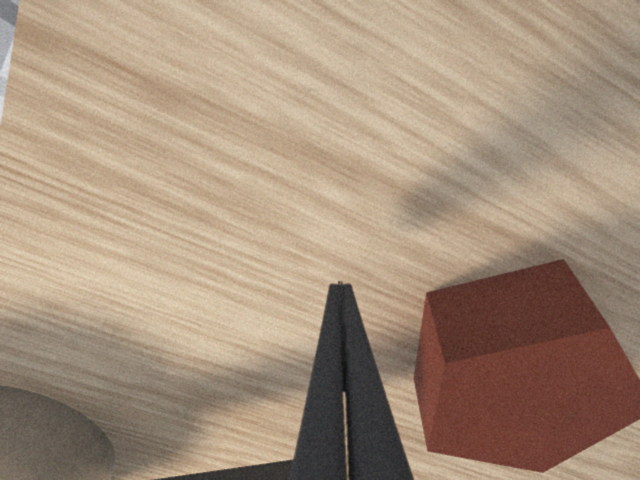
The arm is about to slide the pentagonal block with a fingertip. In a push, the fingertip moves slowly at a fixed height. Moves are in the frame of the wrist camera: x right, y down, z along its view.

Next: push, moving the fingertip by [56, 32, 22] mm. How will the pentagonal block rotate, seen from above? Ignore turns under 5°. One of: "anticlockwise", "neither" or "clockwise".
neither

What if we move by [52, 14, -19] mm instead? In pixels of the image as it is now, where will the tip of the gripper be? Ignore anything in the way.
[513, 350]

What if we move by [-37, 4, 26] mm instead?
[243, 299]
